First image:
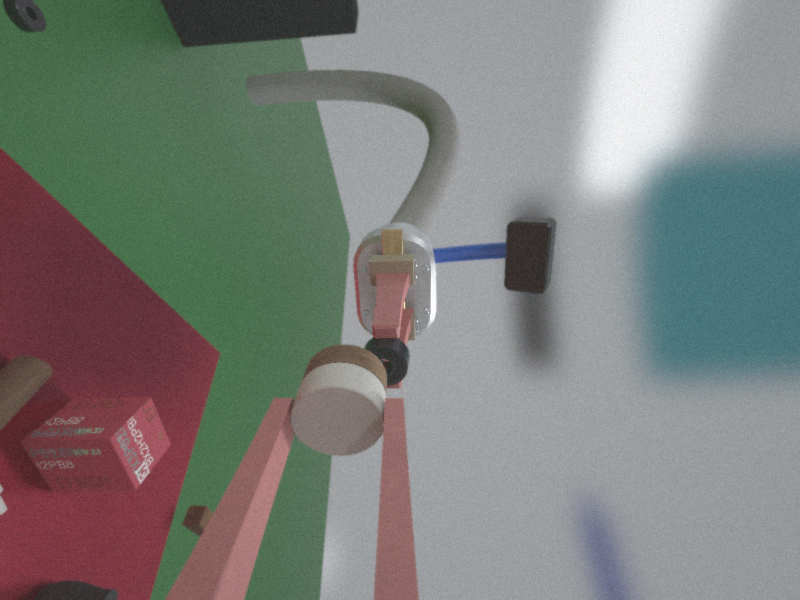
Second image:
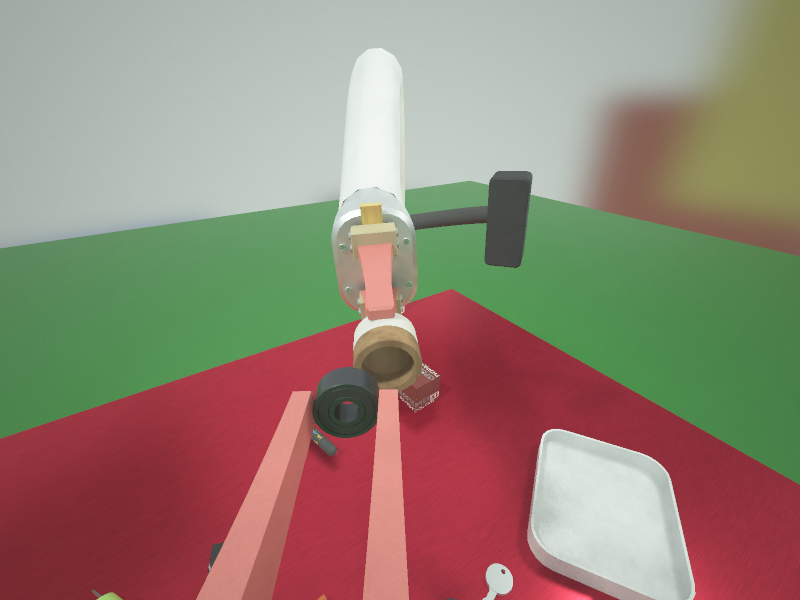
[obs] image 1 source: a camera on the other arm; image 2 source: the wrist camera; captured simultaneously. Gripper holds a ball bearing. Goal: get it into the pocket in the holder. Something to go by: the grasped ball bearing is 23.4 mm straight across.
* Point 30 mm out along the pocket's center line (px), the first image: (355, 335)
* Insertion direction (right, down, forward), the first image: [0.00, 0.46, -0.89]

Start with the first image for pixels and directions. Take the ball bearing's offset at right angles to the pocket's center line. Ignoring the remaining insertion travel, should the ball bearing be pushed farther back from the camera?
No.

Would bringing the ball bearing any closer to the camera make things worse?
No
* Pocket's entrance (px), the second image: (388, 368)
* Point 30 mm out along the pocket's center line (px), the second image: (393, 419)
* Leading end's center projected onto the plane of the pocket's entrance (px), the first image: (380, 407)
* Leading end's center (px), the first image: (383, 366)
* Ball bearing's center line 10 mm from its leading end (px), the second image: (346, 411)
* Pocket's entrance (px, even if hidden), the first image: (346, 377)

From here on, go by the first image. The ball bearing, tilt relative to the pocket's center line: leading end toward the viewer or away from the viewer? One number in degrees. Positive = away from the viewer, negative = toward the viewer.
2
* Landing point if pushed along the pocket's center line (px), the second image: (349, 348)

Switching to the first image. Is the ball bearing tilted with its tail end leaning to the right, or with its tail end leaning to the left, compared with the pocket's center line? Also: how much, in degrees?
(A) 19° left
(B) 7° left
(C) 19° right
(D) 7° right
D

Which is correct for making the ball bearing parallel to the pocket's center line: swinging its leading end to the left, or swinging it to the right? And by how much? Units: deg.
7° right
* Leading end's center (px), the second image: (347, 394)

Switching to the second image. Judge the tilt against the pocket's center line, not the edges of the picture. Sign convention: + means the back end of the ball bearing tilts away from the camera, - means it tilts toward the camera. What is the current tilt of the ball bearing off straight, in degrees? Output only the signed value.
-7

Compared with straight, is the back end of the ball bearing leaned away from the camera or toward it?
Toward the camera
